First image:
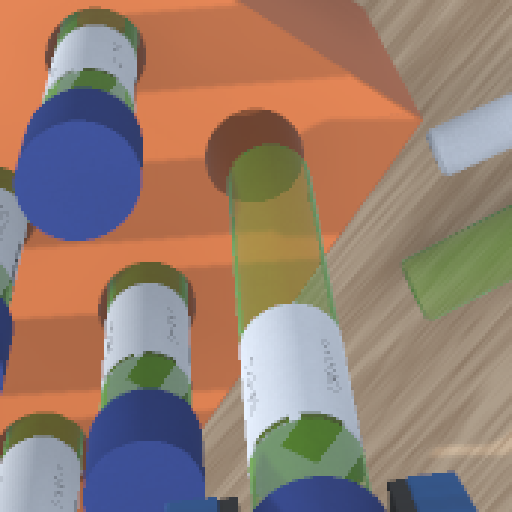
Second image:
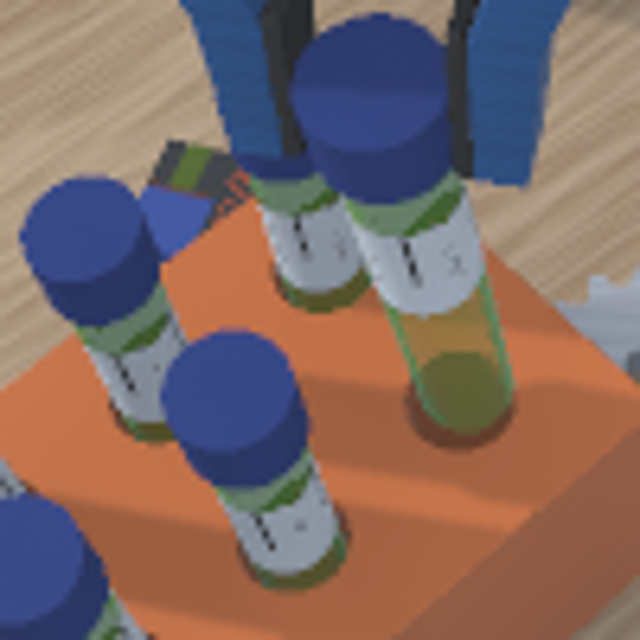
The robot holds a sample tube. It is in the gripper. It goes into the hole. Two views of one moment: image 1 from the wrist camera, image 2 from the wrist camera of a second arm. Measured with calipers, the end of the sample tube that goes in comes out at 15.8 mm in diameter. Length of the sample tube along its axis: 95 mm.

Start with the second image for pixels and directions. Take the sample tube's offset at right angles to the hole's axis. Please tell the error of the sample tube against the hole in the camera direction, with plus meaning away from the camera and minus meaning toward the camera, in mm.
-2 mm

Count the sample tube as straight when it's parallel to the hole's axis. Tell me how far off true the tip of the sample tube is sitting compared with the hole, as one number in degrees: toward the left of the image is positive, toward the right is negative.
-3°

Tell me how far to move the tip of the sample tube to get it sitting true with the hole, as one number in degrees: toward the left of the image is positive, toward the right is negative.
3°

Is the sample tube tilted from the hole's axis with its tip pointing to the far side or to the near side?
far side
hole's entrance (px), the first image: (254, 156)
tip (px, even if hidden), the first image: (268, 178)
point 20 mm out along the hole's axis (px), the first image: (263, 204)
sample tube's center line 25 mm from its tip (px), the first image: (279, 259)
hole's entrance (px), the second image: (460, 400)
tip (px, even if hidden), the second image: (467, 389)
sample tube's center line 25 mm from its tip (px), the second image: (447, 327)
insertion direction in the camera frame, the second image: [-0.01, 0.50, 0.87]
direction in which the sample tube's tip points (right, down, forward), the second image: [0.03, 0.41, 0.91]
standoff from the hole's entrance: 7 mm
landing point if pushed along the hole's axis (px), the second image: (470, 409)
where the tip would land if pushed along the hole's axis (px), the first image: (265, 162)

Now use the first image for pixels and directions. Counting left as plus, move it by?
2 mm
